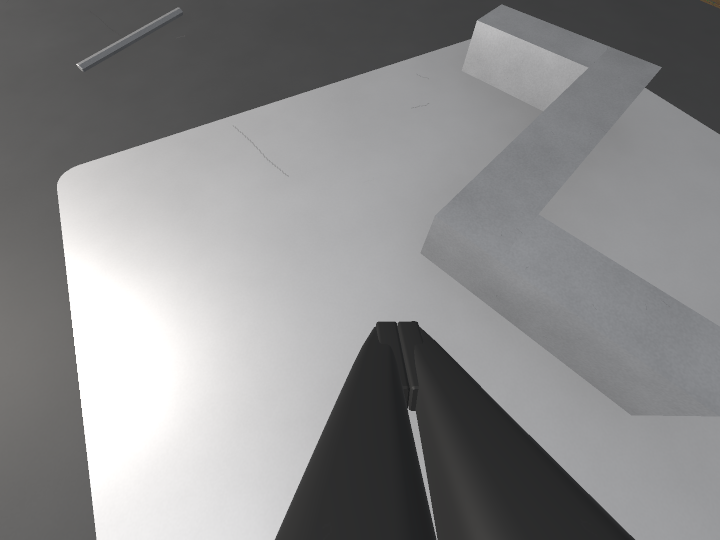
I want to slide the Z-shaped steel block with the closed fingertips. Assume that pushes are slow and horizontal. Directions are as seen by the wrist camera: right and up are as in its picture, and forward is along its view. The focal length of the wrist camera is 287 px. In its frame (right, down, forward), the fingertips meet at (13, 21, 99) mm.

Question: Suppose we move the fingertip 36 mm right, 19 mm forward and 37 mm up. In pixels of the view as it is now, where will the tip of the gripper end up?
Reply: (478, 231)

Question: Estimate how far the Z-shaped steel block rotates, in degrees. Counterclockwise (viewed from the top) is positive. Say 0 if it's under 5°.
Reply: 0
